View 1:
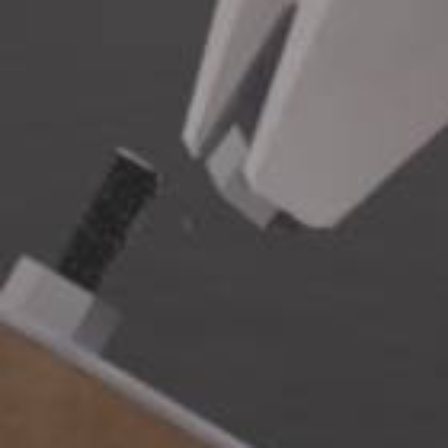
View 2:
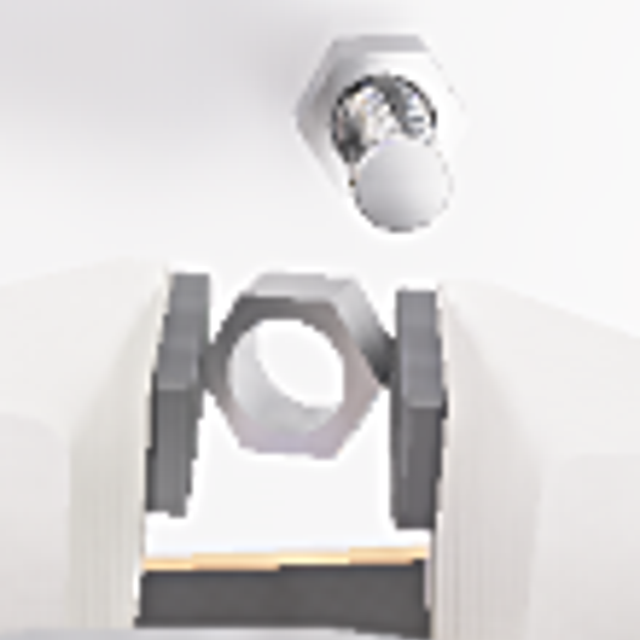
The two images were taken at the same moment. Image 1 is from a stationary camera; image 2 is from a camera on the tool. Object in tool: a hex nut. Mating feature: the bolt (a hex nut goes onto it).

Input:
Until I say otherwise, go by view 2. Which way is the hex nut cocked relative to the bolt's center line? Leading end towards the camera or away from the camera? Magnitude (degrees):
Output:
Away, 6°
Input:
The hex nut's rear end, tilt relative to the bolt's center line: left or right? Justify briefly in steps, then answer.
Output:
Leading end at [313, 350]
10 mm back along its center line: [258, 405]
If it were straight, that would be at [322, 414]
The difference has a component of 61.5 px left
At about 18.2 px/mm, that's 61.5 / 18.2 = 3.4 mm
Its rear end leans asin(3.4 / 10) = 20° that way, so its leading end points right
So: Left
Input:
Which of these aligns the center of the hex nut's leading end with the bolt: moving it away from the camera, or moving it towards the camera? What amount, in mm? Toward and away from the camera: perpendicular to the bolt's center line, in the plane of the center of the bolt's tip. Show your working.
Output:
View 2: leading end at [313, 350], bolt at [402, 187]
View 1: leading end at [249, 200], bolt at [143, 162]
Let g be the gap along the axis, d the offset away from view 2's camera, and s the offset to the right in view 2
s ≈ -7.1 mm
In view 2 it looks 7.8 mm out along the axis: 0.3 g + 0.95 d + 0.08 s = 7.8
In view 1 it looks 2.0 mm out along the axis: 1.0 g - 0.03 d - 0.05 s = 2.0
Solving: g = 1.9 mm, d = 8.2 mm
So: Towards, 8.2 mm
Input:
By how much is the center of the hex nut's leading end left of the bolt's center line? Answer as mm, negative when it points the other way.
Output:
7.1
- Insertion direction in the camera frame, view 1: [-0.50, 0.85, -0.19]
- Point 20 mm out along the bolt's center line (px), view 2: [435, 301]
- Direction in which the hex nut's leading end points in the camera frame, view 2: [0.31, -0.11, 0.94]
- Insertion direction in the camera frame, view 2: [-0.04, -0.15, 0.99]
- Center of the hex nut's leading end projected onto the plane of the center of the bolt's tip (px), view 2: [312, 338]
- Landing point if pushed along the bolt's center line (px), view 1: [239, 218]
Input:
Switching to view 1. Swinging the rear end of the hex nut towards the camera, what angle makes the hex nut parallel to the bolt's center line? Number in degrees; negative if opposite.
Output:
-20
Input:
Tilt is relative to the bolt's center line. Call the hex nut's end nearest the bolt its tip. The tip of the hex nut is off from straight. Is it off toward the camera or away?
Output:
away
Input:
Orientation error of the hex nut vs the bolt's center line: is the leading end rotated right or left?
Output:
Left
